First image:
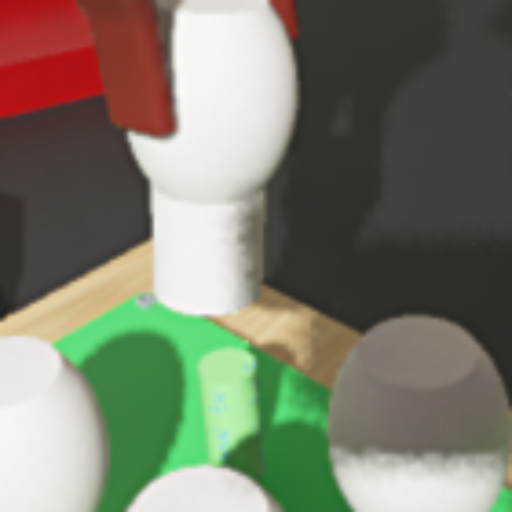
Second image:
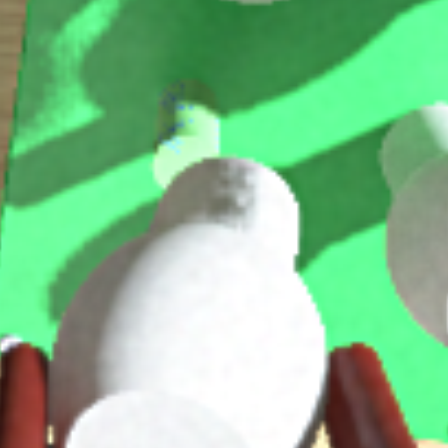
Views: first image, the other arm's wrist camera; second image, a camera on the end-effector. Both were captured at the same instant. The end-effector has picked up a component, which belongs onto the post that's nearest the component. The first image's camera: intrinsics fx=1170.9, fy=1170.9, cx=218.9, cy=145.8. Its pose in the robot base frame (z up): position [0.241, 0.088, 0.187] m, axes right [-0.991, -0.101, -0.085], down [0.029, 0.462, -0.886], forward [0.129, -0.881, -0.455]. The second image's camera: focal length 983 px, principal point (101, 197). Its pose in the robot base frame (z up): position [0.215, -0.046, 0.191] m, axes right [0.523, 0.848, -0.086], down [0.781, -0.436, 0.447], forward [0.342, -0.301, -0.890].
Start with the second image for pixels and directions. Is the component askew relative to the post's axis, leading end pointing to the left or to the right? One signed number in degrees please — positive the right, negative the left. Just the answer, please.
+8
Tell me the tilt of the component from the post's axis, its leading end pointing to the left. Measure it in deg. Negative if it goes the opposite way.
-8
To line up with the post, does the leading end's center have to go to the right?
no
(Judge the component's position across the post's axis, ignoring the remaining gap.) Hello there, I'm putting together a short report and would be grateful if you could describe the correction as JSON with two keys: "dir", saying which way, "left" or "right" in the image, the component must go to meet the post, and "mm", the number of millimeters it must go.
{"dir": "left", "mm": 5.5}
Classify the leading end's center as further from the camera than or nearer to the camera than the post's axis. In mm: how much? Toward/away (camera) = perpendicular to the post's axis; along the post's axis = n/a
nearer, 1.8 mm
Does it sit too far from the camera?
No.
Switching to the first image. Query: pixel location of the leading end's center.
(207, 289)
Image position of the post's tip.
(226, 365)
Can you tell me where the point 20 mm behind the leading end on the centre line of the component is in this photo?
(209, 177)
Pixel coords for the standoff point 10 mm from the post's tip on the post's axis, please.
(222, 319)
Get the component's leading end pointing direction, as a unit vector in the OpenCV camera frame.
[-0.02, 0.93, 0.36]
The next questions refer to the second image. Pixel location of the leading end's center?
(228, 219)
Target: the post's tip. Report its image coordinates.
(186, 167)
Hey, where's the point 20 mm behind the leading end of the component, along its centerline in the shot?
(207, 299)
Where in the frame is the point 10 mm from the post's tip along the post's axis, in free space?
(186, 197)
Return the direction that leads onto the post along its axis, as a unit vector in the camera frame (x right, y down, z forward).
[0.09, -0.45, 0.89]
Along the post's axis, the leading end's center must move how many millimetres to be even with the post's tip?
20.2 mm
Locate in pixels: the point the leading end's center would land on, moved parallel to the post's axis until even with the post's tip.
(224, 155)
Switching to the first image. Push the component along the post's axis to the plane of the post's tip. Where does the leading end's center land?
(218, 386)
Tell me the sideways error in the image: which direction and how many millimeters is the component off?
Left, 1.9 mm
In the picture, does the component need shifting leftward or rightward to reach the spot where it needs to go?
It needs shifting rightward.
